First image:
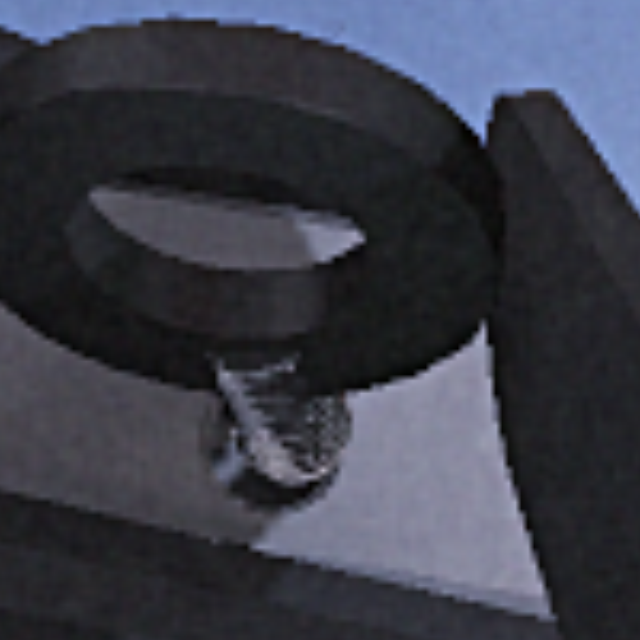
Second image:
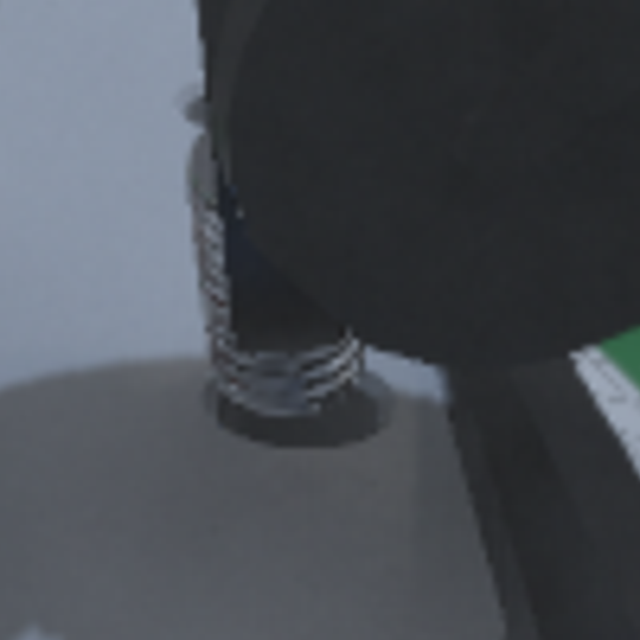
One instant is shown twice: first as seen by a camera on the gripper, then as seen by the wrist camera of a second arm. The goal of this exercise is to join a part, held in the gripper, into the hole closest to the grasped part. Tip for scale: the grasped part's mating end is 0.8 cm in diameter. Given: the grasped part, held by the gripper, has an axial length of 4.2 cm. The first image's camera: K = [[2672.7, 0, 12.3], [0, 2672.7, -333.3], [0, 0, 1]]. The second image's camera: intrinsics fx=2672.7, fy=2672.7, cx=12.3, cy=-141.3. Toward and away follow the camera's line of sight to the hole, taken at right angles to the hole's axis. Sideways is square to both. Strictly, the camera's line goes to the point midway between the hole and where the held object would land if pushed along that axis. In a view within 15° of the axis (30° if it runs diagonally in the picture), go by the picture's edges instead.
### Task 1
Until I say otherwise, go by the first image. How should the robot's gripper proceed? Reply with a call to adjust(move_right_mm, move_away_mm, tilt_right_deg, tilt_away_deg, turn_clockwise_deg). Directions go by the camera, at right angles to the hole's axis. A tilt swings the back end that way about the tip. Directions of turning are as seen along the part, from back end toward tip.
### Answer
adjust(-1.3, -0.8, 19, -3, 0)
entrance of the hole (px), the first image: [270, 443]
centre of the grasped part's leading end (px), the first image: [295, 432]
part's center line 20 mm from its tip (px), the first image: [239, 265]
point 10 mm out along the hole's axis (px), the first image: [289, 384]
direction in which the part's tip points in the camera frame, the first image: [0.24, 0.71, 0.67]
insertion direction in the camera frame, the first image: [-0.05, 0.61, 0.79]
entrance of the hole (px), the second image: [299, 399]
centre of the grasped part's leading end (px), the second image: [287, 362]
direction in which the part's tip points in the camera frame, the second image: [0.13, 0.81, 0.57]
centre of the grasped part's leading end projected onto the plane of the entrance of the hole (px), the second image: [287, 385]
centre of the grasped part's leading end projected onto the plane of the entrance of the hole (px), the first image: [292, 439]

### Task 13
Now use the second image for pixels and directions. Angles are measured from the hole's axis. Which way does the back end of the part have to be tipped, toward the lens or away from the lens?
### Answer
Away from the lens
